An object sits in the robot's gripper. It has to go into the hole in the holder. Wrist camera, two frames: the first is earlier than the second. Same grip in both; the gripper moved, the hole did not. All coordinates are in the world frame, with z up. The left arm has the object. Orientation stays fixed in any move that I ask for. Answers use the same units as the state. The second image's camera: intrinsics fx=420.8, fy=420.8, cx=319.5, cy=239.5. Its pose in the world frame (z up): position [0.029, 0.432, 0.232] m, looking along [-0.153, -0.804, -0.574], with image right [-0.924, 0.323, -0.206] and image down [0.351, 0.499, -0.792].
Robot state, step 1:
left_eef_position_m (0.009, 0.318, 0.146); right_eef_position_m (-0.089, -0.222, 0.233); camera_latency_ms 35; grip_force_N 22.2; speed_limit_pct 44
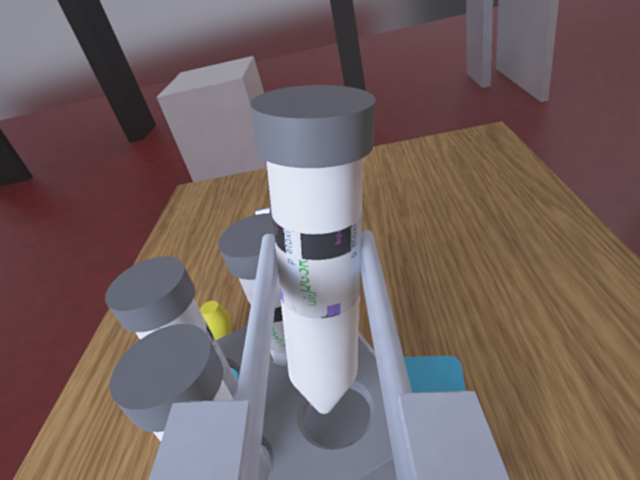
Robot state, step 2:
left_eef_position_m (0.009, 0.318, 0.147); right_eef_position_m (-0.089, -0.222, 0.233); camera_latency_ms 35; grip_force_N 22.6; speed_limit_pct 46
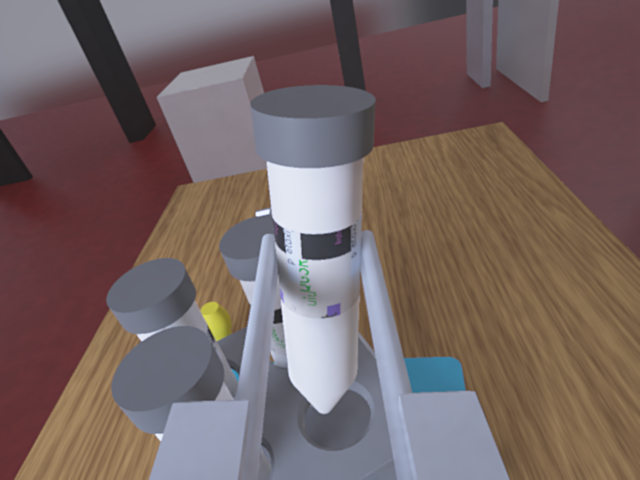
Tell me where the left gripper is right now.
(0.009, 0.318, 0.147)
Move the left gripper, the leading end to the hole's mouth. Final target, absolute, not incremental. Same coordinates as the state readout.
(0.005, 0.316, 0.137)
